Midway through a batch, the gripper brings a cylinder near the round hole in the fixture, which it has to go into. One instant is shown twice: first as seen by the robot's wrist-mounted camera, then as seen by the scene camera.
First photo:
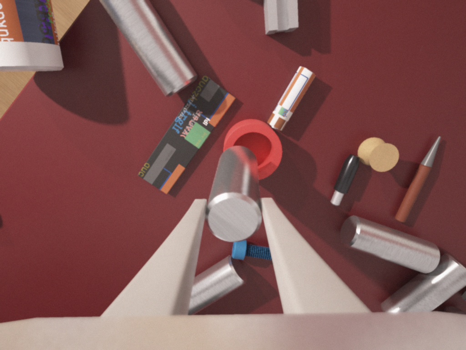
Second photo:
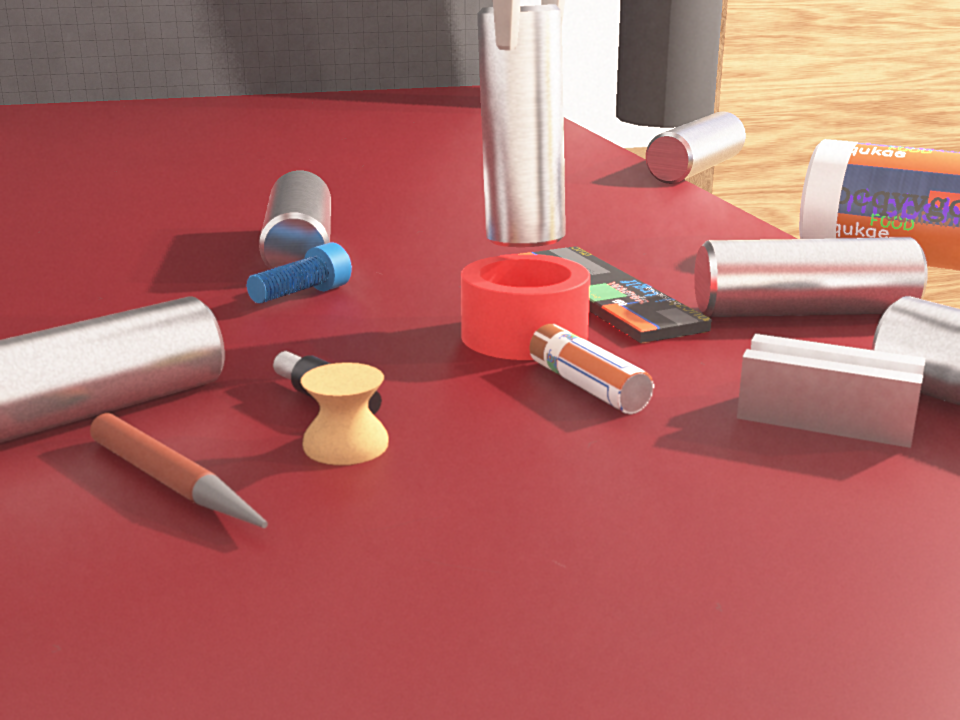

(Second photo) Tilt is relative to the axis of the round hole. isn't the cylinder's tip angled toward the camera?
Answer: yes

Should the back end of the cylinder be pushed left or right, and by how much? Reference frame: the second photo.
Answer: Right, 3°

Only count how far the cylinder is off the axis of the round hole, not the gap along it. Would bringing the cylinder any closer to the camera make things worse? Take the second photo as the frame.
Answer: No

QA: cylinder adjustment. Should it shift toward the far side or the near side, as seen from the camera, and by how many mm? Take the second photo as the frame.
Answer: Near side, 13 mm
